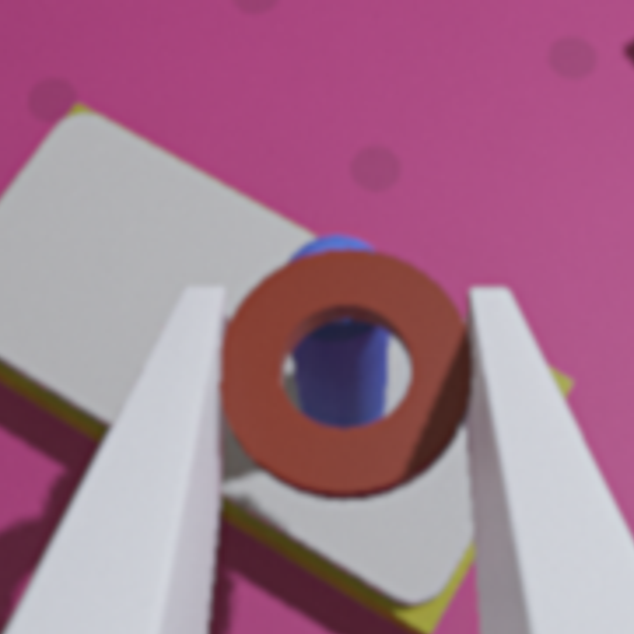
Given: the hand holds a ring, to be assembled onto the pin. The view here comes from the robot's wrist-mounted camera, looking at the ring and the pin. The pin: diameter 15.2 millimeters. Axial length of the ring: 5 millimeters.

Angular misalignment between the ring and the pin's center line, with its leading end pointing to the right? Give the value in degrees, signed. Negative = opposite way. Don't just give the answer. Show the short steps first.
Leading end at [347, 378]
10 mm back along its center line: [343, 351]
If it were straight, that would be at [345, 354]
The difference has a component of 2.4 px to the left
At about 8.51 px/mm, that's 2.4 / 8.51 = 0.3 mm
Its upper end leans asin(0.3 / 10) = 2° that way, so its leading end points to the right
So: 2
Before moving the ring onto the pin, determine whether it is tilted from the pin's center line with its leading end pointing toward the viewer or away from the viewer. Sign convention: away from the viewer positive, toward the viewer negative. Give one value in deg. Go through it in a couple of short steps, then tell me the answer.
If it were straight, the ring would be seen about 16° from end-on
It's seen about 19° from end-on
Its upper end leans 19 - 16 = 3° away from the viewer, so its leading end points toward the viewer
So: -3
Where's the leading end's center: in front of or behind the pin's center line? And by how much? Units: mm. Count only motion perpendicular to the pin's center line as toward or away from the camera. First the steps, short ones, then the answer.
Leading end at [347, 378], pin at [334, 282]
Gap along the axis ≈ 5.8 mm
Pushed straight on, it lands at [347, 391]
Its miss has a component of 109.5 px toward the viewer
Scale that way ≈ 7.28 px/mm
Offset = 109.5 / 7.28 = 15.0 mm
So: 15.0 mm in front
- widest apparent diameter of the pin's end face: 84 px
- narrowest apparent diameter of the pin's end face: 78 px
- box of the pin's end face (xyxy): [292, 243, 376, 322]
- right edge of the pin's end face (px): [377, 279]
